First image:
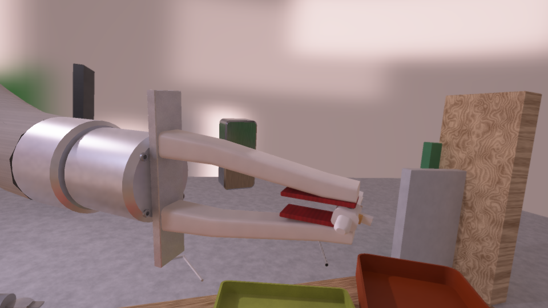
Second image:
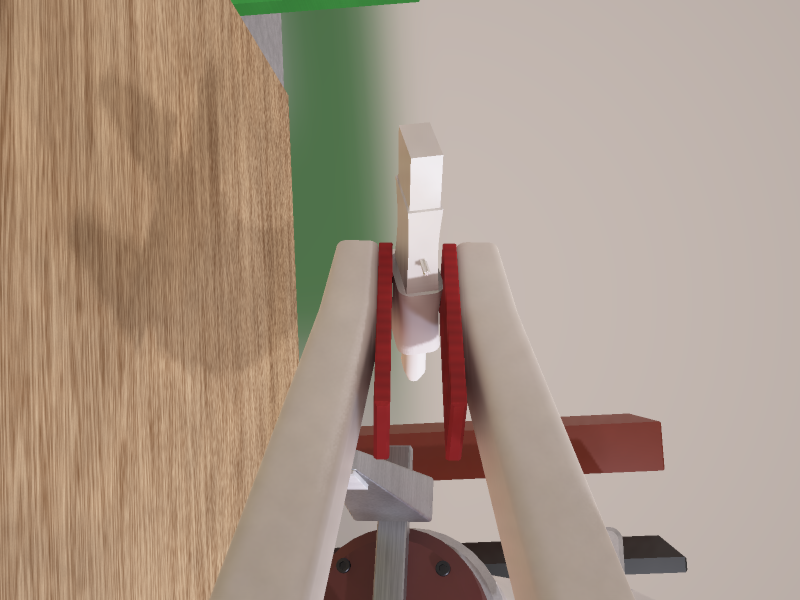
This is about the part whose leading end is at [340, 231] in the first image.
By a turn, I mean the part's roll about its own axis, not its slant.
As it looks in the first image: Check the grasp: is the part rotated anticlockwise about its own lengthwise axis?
no

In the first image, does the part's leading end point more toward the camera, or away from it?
toward
